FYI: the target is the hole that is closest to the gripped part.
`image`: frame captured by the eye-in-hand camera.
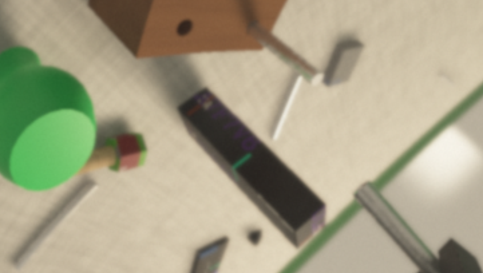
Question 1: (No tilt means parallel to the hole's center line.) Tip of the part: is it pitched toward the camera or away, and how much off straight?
Toward, 22°

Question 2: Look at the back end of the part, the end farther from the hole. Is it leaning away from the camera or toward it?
Away

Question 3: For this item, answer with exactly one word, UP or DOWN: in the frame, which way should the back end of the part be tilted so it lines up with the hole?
UP

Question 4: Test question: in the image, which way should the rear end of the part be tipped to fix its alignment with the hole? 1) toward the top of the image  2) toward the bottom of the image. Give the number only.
1

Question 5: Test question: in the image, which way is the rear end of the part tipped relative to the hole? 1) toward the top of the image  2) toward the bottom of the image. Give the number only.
2
